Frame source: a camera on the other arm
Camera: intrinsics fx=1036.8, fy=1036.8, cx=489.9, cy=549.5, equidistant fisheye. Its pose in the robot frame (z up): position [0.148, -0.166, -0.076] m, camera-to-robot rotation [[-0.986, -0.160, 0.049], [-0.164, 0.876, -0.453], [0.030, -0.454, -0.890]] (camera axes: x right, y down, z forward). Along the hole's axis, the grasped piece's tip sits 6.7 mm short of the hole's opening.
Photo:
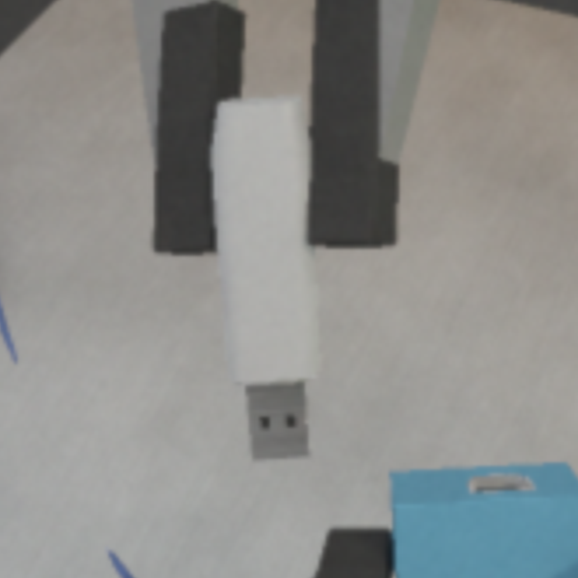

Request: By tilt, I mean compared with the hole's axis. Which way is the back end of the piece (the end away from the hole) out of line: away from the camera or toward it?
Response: Toward it

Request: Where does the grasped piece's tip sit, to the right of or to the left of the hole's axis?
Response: Left

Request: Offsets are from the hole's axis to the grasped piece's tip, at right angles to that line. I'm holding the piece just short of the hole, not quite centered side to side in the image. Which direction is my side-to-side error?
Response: Leftward.

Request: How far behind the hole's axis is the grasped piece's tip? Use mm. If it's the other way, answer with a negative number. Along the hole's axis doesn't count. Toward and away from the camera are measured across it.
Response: -0.2

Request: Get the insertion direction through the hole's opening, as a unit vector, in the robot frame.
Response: [-0.15, 0.67, -0.73]

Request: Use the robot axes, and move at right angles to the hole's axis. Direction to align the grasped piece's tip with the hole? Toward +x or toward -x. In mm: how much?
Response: -x, 29.8 mm

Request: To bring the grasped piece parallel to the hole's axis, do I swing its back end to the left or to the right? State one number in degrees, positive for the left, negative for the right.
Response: 1

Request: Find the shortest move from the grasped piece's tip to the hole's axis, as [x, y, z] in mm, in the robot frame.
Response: [-29.8, -7.9, -0.9]

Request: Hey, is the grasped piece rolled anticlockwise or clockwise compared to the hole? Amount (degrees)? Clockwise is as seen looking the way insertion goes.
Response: Unclear from this view: probably between 9° clockwise and 21° anticlockwise. I'd look again from closer, or from another side.

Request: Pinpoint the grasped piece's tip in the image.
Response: x=281, y=449

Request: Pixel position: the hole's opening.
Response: x=499, y=483

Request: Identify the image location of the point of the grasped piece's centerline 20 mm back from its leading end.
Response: x=271, y=313

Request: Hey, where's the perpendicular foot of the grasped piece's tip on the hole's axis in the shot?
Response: x=498, y=438

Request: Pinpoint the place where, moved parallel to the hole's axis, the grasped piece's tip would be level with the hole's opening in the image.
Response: x=284, y=494

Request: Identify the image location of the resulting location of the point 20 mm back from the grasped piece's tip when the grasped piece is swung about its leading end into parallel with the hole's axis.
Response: x=271, y=308
